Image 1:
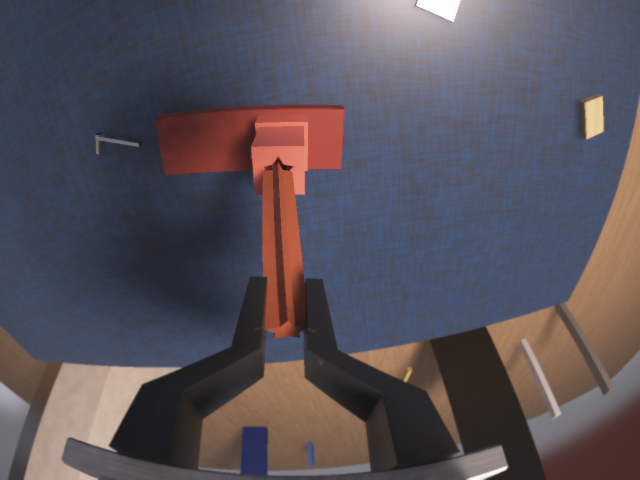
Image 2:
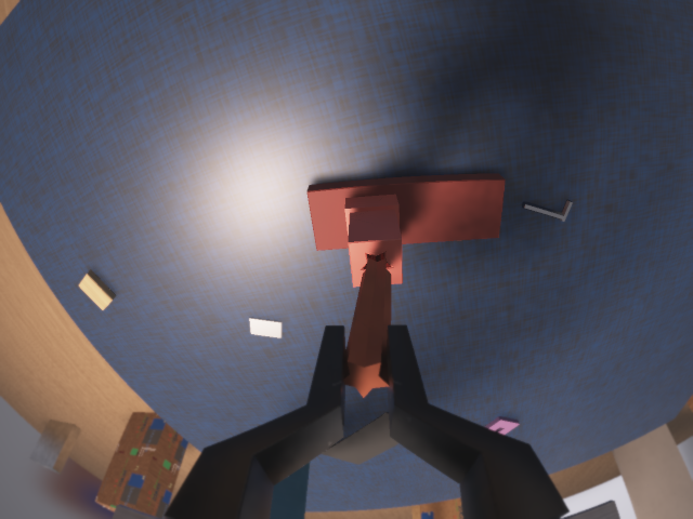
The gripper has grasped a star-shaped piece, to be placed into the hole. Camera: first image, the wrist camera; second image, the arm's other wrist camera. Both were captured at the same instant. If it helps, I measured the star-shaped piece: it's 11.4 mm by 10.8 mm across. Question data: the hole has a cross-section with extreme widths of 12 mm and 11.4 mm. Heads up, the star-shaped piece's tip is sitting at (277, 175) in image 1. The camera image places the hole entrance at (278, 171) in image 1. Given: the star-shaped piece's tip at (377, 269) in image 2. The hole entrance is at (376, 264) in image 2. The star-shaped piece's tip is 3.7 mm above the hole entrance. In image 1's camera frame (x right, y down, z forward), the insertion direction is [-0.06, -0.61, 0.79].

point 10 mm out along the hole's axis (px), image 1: (276, 182)
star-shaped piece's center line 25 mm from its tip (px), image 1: (279, 221)
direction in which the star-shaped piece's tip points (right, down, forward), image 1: [-0.13, -0.76, 0.64]
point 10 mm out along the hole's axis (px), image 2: (377, 278)
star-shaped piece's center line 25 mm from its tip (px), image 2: (373, 299)
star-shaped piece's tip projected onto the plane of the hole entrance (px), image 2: (376, 264)
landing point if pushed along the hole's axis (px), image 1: (278, 171)
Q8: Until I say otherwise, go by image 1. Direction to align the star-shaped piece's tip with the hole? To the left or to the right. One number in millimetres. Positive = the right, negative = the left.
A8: 0
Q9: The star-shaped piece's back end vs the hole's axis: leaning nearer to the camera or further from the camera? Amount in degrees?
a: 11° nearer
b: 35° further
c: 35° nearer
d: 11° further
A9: d
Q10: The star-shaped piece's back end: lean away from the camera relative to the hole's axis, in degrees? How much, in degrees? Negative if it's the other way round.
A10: 11
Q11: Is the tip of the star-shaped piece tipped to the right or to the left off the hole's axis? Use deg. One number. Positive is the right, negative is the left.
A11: -6
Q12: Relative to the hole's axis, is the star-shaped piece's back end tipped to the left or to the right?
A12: right
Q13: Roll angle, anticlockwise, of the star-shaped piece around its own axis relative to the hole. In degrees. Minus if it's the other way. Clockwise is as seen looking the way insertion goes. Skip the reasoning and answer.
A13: -4
